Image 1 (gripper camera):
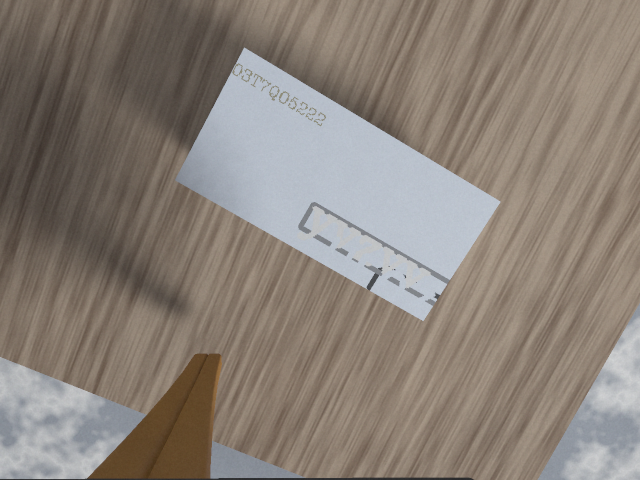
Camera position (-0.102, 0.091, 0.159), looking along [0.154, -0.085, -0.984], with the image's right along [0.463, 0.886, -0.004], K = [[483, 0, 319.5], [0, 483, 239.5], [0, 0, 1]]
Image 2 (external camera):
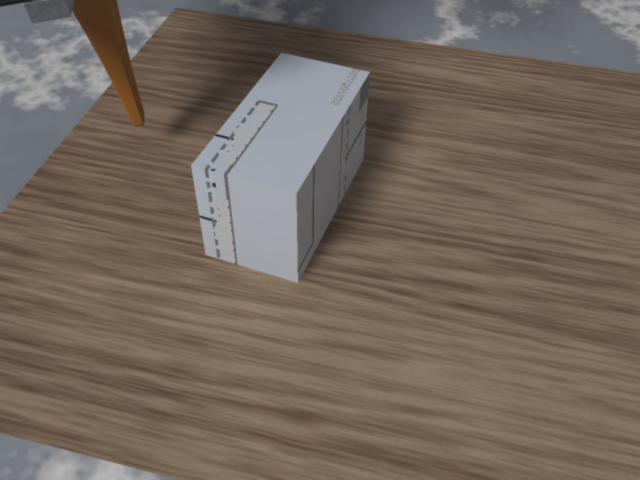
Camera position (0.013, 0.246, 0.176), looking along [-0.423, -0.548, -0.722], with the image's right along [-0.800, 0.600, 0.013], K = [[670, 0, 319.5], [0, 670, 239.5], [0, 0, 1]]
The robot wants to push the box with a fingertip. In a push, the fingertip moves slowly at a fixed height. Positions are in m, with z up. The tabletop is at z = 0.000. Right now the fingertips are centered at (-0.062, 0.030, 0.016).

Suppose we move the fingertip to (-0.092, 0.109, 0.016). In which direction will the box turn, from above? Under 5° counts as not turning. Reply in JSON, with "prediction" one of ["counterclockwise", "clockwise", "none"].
{"prediction": "counterclockwise"}
